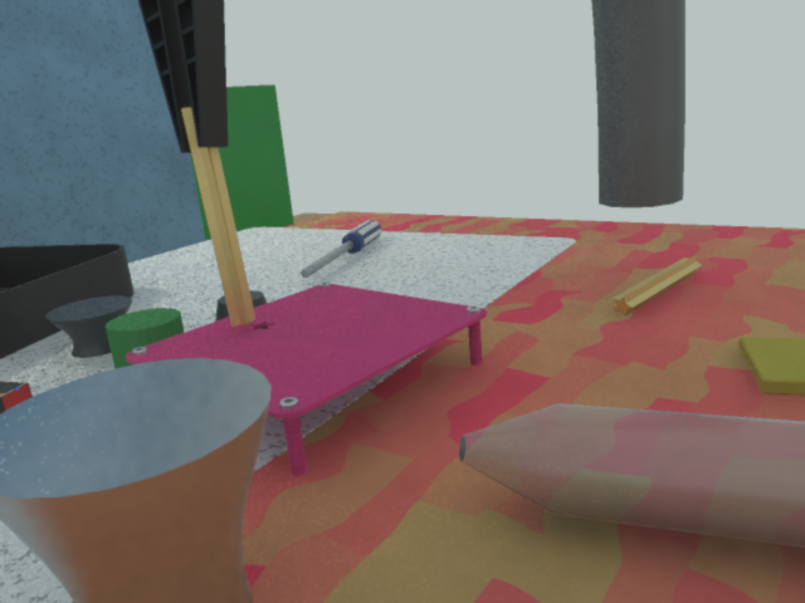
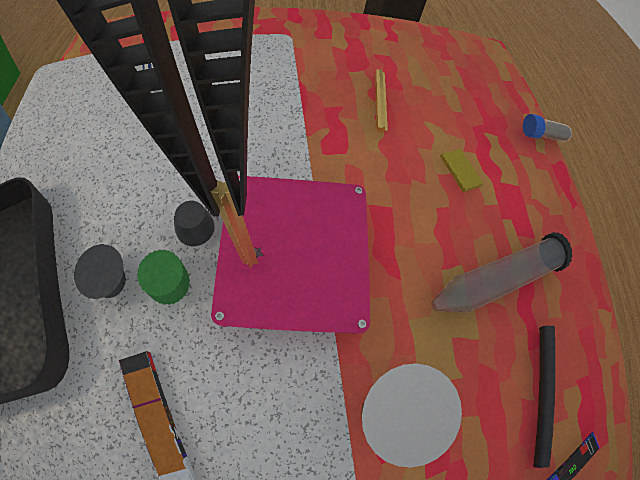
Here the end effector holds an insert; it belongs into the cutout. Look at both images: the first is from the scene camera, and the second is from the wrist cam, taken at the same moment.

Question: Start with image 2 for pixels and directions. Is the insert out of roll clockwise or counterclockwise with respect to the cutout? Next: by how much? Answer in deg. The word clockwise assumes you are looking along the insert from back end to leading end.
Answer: 1° counterclockwise

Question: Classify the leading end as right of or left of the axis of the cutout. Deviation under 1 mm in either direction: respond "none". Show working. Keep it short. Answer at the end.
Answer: Leading end at (250, 261), cutout at (256, 252)
Gap along the axis ≈ 2.9 mm
Pushed straight in, it lands at (251, 262)
Its miss has a component of 6.3 px left
Scale that way ≈ 1.56 px/mm
Offset = 6.3 / 1.56 = 4.0 mm
Answer: left

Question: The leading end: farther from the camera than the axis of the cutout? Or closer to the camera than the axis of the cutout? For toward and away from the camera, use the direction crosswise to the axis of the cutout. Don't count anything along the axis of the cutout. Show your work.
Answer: Image 2: leading end at (250, 261), cutout at (256, 252)
Image 1: leading end at (242, 323), cutout at (262, 325)
Let g be the gap along the axis, d the offset away from image 2's camera, and s the offset to the right in image 2
s ≈ -4.0 mm
In image 2 it looks -4.9 mm out along the axis: 0.38 g + 0.92 d + 0.02 s = -4.9
In image 1 it looks 2.2 mm out along the axis: 0.95 g + 0.22 d - 0.21 s = 2.2
Solving: g = 2.9 mm, d = -6.4 mm
Answer: closer

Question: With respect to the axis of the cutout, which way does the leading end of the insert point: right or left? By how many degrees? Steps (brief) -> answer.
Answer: Leading end at (250, 261)
50 mm back along its center line: (236, 225)
If it were straight, that would be at (245, 225)
The difference has a component of 8.9 px left
At about 1.97 px/mm, that's 8.9 / 1.97 = 4.5 mm
Its back end leans asin(4.5 / 50) = 5° that way, so its leading end points right
Answer: 5° right
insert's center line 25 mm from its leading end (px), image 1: (229, 263)
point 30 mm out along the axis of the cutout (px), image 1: (250, 254)
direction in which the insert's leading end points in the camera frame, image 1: [0.16, 0.96, 0.23]
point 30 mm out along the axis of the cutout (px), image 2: (253, 232)
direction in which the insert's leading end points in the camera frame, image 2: [-0.03, 0.41, 0.91]
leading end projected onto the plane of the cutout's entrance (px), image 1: (243, 330)

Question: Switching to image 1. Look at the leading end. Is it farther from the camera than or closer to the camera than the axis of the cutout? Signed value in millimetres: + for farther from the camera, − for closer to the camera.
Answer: -1.9

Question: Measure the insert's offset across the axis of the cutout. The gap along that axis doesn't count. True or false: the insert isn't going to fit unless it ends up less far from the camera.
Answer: False

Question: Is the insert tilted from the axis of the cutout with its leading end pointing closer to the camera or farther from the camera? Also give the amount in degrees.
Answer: 4° closer

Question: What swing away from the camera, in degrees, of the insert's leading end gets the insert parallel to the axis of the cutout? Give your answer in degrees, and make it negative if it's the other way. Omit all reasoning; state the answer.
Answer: 4
